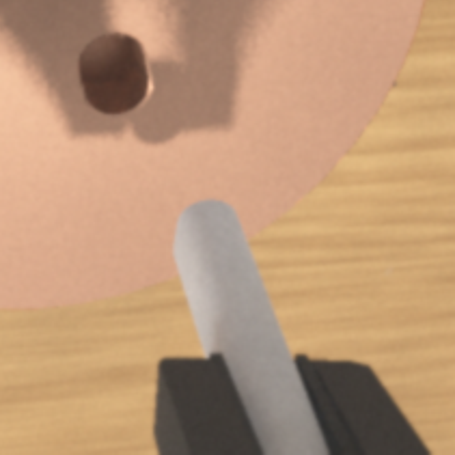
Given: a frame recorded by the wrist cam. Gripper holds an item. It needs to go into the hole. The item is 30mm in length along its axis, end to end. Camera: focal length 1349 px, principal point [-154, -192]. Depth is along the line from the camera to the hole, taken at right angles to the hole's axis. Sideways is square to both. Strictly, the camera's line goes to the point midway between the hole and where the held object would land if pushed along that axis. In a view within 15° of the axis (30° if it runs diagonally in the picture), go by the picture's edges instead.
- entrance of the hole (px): [115, 76]
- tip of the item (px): [204, 232]
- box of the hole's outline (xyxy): [80, 35, 149, 115]
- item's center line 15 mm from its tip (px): [249, 363]
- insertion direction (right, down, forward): [-0.09, -0.35, 0.93]
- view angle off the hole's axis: 35°

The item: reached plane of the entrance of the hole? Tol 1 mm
no
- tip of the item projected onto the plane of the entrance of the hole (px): [149, 129]
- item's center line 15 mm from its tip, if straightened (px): [266, 351]

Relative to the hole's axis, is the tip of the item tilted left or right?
right

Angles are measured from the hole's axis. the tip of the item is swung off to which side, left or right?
right

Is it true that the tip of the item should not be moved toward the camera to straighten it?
Yes

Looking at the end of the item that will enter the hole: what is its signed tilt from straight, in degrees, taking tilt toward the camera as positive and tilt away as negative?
2°

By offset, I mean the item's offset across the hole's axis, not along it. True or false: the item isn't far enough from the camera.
False

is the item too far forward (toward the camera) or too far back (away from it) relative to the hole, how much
too far back, 8 mm

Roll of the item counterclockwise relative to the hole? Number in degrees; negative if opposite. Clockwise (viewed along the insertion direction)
-15

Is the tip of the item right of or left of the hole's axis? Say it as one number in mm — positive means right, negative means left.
1

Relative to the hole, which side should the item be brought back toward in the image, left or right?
Left
